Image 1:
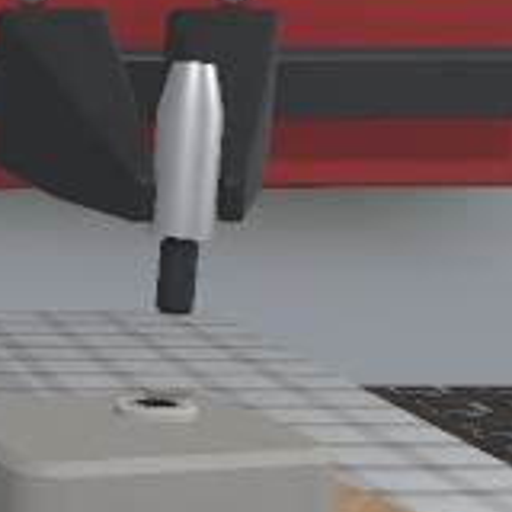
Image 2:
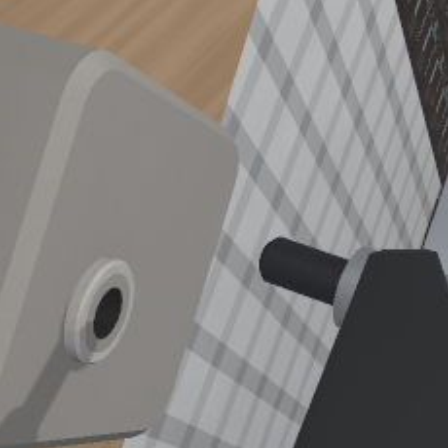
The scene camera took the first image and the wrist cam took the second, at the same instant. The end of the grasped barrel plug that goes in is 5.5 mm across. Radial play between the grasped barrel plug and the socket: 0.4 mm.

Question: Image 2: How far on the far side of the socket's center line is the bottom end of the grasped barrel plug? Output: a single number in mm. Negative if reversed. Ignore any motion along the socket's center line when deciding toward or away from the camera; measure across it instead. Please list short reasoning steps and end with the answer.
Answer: Image 2: leading end at [267, 257], socket at [107, 313]
Image 1: leading end at [173, 313], socket at [156, 403]
Let g be the gap along the axis, d the offset away from image 2's camera, and s the offset downward in image 2
s ≈ -11.4 mm
In image 2 it looks 14.8 mm out along the axis: 0.9 g + 0.43 d + 0.02 s = 14.8
In image 1 it looks 2.2 mm across the axis (right is positive): -0.91 d - 0.42 s = 2.2
Solving: g = 15.3 mm, d = 2.8 mm
=> +2.8

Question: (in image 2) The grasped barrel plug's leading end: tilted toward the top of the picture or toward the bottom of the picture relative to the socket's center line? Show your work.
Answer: Leading end at [267, 257]
10 mm back along its center line: [344, 284]
If it were straight, that would be at [348, 280]
The difference has a component of 4.8 px toward the bottom of the picture
At about 8.87 px/mm, that's 4.8 / 8.87 = 0.5 mm
Its back end leans asin(0.5 / 10) = 3° that way, so its leading end points toward the top of the picture
=> up
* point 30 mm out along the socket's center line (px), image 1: [161, 204]
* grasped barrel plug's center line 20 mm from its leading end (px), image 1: [185, 175]
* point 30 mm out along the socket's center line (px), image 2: [352, 389]
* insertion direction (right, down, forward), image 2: [-0.94, -0.27, 0.20]
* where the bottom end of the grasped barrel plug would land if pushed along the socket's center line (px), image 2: [148, 222]
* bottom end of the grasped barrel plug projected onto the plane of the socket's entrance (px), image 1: [171, 419]

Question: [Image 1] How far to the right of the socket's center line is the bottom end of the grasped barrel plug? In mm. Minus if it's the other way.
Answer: +2.3

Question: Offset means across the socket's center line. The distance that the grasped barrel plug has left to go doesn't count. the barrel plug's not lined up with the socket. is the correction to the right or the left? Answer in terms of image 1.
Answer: to the left
